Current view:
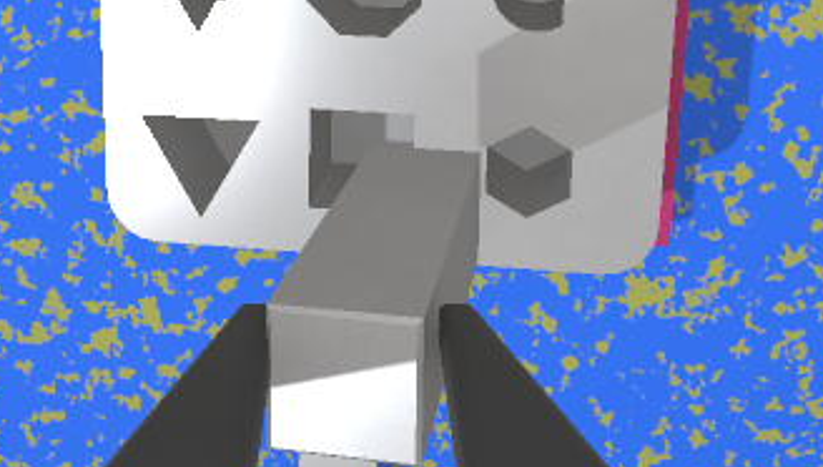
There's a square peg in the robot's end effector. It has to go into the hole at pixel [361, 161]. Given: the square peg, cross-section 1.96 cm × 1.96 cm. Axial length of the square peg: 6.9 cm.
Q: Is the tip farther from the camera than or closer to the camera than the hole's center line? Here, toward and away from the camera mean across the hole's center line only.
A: closer
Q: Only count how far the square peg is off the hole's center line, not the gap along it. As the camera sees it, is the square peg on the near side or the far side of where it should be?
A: the near side
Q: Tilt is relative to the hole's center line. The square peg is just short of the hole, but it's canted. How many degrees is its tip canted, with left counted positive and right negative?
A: -4°
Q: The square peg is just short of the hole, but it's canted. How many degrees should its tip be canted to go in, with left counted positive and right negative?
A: +4°
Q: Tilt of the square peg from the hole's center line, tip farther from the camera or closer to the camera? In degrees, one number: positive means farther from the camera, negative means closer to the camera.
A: 1
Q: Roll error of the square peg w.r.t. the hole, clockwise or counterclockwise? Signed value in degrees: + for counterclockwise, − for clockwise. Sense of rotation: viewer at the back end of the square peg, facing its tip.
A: 1
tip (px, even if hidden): [425, 200]
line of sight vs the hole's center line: 21 deg
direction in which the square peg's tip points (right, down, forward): [0.20, -0.19, 0.96]
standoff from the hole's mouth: 35.6 mm
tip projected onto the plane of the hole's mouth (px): [440, 137]
